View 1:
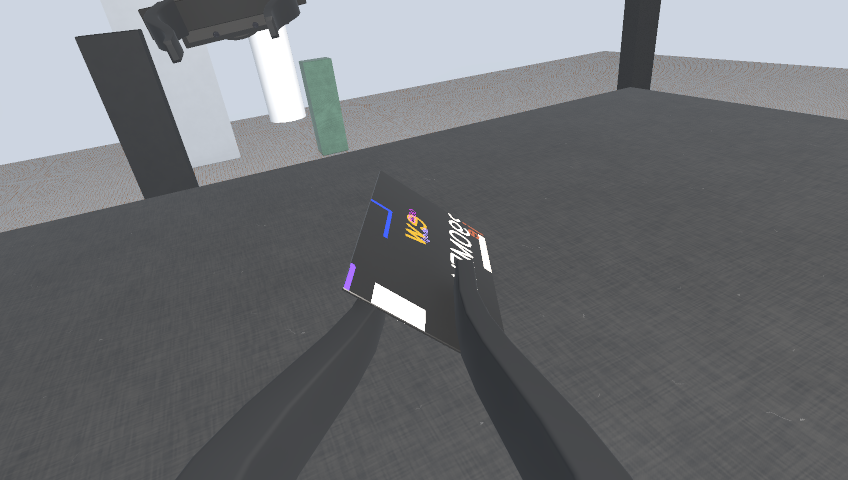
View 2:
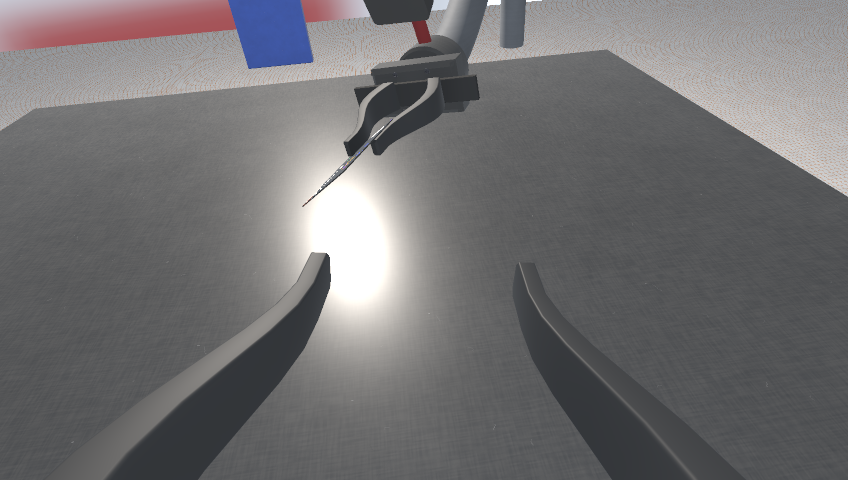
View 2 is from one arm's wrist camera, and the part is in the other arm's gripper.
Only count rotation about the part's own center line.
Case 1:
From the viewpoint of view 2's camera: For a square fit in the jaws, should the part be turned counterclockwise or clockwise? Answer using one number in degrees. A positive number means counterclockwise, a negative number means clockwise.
-31.5

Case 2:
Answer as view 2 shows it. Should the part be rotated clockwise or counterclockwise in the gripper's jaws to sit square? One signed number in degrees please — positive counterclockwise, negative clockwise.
-31.5
